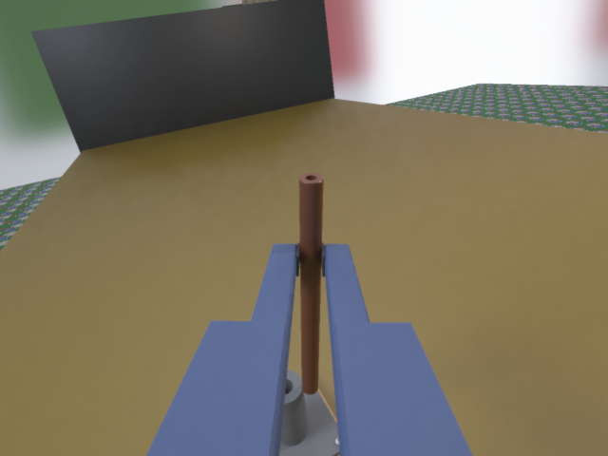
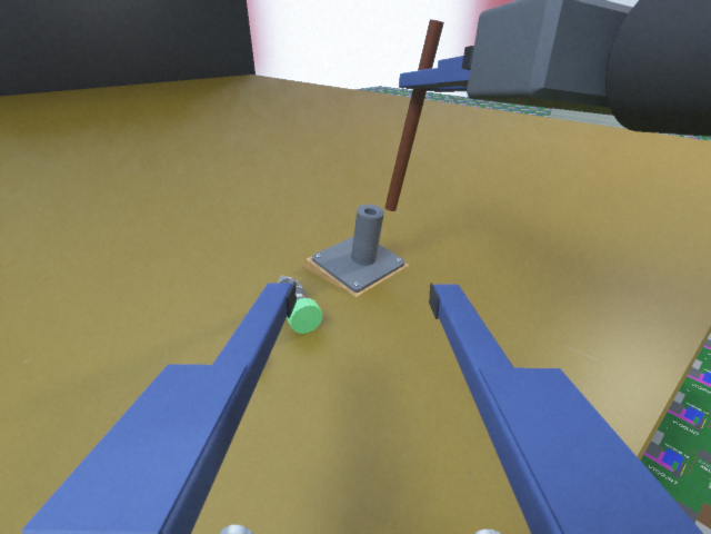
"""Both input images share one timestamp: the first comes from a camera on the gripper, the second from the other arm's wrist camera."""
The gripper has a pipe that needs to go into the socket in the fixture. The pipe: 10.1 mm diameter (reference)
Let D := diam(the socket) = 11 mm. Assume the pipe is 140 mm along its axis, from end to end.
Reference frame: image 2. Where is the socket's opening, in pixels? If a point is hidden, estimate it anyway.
(370, 211)

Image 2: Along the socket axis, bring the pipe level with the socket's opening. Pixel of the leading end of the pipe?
(389, 211)

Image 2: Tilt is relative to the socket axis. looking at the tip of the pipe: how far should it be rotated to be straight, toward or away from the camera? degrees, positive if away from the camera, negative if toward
+3°

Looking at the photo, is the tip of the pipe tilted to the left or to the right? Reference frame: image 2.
To the left.

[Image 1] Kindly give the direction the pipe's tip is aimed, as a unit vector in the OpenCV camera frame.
[0.00, 0.84, 0.54]

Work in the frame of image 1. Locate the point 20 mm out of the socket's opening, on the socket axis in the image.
(280, 365)

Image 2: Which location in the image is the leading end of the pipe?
(390, 208)

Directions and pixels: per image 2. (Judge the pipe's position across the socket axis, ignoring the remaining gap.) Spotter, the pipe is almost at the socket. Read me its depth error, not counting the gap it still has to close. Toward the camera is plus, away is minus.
-4 mm

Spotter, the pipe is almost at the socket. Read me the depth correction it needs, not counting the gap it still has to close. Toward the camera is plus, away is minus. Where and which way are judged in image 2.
+4 mm

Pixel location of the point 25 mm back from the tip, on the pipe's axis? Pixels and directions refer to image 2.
(397, 181)

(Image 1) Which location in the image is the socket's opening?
(284, 386)

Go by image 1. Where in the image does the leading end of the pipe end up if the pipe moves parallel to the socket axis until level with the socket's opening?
(310, 390)

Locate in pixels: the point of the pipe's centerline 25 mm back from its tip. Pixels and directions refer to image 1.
(310, 360)

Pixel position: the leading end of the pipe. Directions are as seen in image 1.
(309, 387)

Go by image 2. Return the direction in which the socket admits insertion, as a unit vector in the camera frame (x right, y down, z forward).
[-0.11, 0.79, 0.61]

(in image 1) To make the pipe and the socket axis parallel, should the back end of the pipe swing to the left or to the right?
Left
